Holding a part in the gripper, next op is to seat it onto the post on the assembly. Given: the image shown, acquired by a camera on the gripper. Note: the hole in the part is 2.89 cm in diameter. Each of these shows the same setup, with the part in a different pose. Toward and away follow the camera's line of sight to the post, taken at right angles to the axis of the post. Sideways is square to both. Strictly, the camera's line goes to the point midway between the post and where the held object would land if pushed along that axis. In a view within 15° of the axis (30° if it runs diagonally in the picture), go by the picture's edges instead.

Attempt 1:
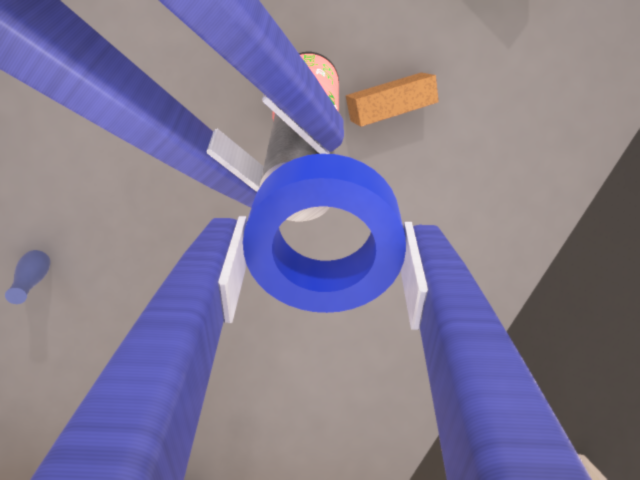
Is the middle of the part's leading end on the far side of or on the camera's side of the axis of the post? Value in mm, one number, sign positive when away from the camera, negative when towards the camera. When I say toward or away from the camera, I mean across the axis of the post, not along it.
-4
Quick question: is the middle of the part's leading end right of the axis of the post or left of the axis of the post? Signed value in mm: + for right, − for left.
10
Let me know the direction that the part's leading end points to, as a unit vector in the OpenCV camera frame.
[0.03, -0.55, 0.83]

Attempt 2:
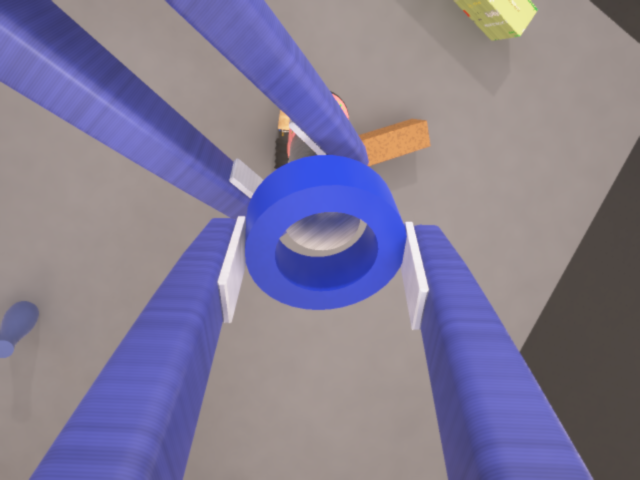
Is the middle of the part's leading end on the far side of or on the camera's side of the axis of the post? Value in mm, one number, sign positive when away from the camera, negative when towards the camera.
-8
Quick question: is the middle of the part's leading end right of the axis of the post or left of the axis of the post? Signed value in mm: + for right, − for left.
0
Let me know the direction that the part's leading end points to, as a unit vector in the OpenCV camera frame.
[-0.10, -0.62, 0.77]

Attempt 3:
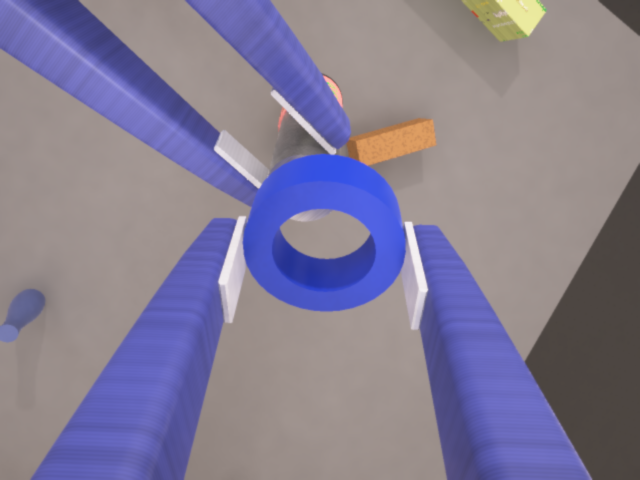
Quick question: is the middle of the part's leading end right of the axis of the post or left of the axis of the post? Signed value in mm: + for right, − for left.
8
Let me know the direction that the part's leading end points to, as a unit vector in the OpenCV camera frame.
[0.04, -0.59, 0.81]

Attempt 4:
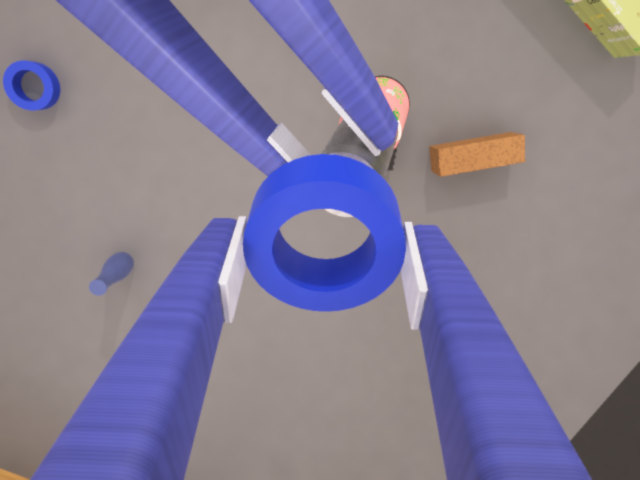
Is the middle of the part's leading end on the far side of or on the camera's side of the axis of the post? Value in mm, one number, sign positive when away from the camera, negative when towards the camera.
-2
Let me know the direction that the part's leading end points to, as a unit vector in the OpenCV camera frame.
[0.03, -0.58, 0.81]

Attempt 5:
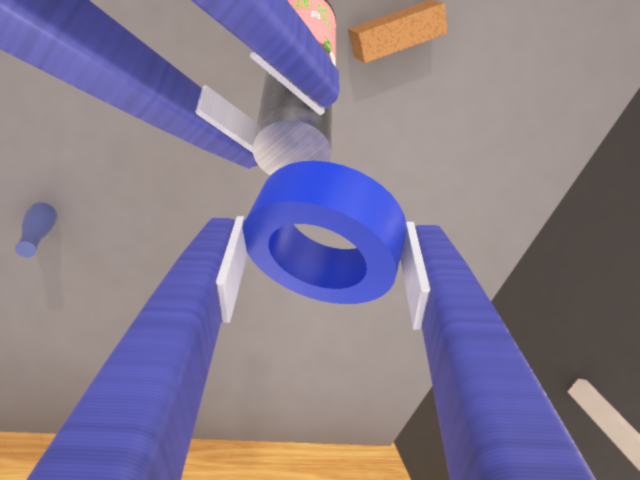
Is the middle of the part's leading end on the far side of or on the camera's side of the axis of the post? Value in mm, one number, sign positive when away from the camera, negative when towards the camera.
4
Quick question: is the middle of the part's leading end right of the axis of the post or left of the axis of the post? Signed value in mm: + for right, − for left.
14
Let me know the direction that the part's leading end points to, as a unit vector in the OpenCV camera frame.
[0.29, -0.75, 0.59]

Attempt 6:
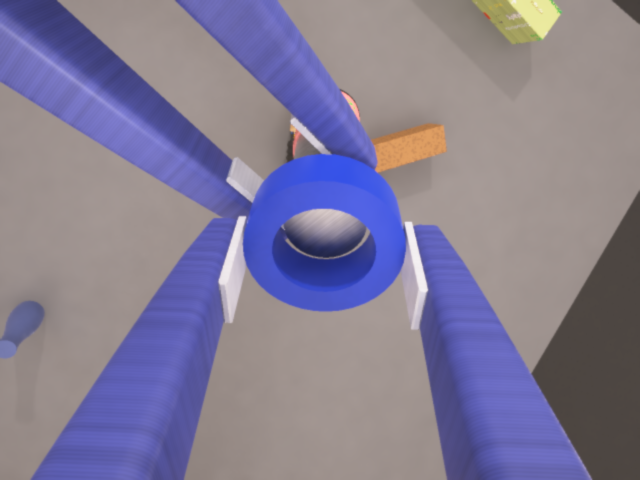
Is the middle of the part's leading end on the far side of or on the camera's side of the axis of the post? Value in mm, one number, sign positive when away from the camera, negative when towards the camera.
-1
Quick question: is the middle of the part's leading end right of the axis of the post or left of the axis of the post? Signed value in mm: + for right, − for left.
0
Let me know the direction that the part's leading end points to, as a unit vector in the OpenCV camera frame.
[0.03, -0.58, 0.81]
